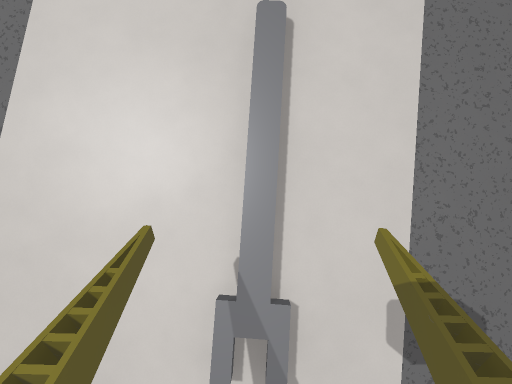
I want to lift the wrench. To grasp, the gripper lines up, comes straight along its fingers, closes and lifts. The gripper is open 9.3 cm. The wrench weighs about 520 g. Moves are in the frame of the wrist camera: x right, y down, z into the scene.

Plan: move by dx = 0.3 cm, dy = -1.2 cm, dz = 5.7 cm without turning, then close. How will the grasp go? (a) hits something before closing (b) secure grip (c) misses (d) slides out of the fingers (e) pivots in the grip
b

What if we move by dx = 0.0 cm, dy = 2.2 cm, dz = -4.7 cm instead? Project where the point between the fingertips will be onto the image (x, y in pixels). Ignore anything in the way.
(268, 355)

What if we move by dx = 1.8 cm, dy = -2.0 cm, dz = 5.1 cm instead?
(289, 187)
